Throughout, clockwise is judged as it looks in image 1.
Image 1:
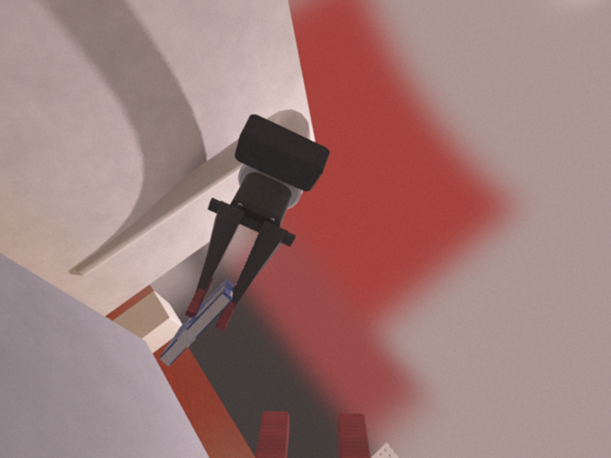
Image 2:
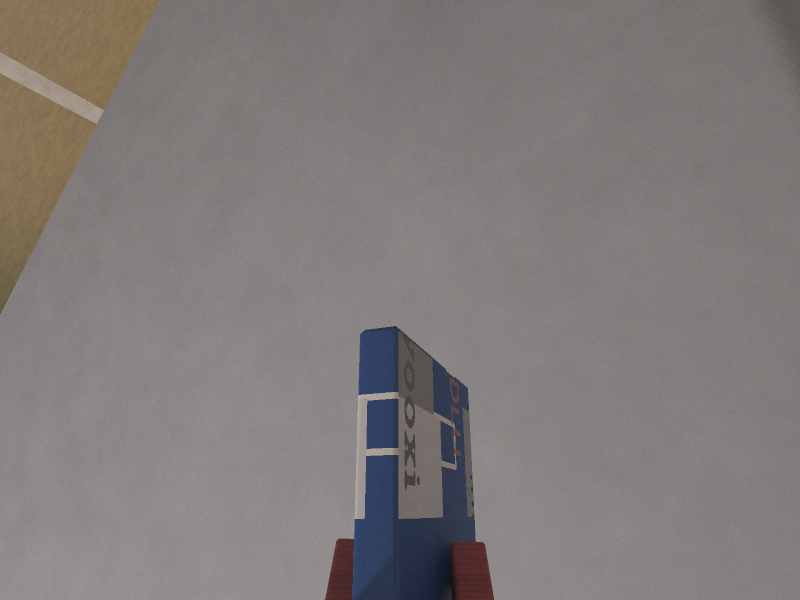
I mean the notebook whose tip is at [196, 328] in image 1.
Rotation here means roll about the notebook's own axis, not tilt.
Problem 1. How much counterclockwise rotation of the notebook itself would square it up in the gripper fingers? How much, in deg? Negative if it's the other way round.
19
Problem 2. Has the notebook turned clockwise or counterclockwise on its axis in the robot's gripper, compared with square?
clockwise
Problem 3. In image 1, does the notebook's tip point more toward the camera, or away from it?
toward
